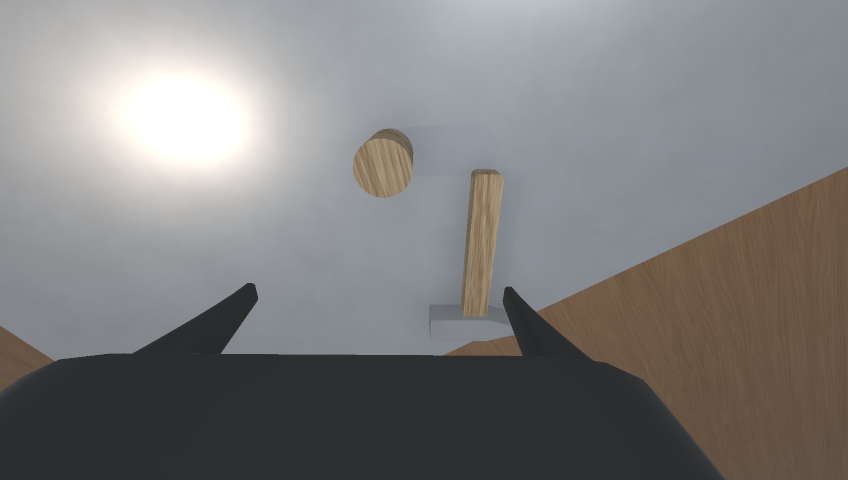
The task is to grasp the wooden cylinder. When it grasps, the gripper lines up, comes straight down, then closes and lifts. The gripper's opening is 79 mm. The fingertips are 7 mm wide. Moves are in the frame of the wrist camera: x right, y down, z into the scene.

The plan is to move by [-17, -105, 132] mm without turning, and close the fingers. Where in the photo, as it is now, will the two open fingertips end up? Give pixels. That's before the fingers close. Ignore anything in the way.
[330, 120] and [436, 123]

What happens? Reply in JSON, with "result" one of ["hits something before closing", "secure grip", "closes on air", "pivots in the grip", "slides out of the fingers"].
{"result": "closes on air"}

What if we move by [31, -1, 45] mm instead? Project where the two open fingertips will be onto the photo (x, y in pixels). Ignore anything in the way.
[376, 272] and [545, 275]

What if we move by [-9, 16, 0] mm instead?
[228, 343] and [475, 345]
